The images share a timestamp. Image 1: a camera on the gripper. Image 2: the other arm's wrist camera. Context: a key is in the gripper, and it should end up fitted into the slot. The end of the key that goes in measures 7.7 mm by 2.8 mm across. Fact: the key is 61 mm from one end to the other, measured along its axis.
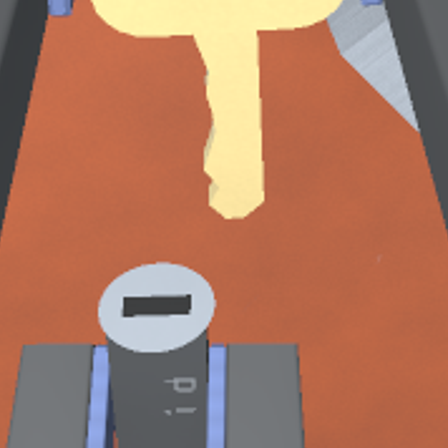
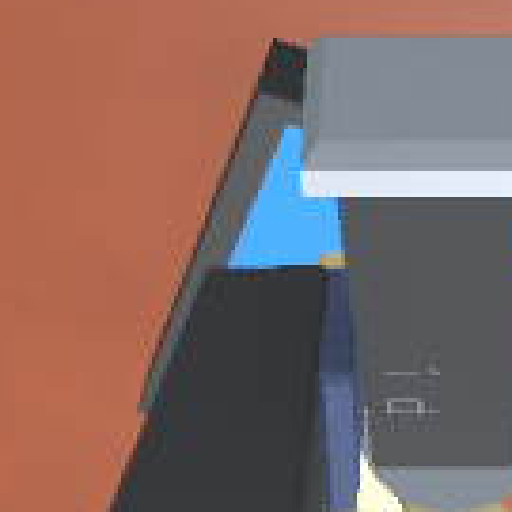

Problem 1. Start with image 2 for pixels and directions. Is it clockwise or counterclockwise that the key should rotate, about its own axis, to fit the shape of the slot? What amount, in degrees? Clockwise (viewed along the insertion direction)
clockwise, 1 degree
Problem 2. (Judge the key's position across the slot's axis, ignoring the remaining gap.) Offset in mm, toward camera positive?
-16.7 mm
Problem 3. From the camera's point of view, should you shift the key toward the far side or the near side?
The near side
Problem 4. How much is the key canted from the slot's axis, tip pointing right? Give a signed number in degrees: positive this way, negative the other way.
0
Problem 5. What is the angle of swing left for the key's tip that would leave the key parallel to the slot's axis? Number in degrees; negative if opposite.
0
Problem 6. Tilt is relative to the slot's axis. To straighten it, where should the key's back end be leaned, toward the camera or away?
It should be leaned away from the camera.
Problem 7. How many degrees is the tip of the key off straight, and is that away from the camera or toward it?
10°, away from the camera
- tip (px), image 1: [234, 209]
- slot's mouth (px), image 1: [156, 305]
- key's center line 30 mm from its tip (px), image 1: [223, 41]
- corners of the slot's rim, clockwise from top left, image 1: [123, 297], [191, 294], [190, 314], [121, 317]
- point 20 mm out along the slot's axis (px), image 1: [147, 172]
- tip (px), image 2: [336, 264]
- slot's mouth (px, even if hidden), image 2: [451, 431]
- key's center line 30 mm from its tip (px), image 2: [369, 489]
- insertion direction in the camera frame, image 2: [0.00, -0.50, -0.87]
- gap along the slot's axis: 0.4 mm
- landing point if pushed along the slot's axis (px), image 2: [336, 261]
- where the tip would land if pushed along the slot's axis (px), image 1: [234, 212]
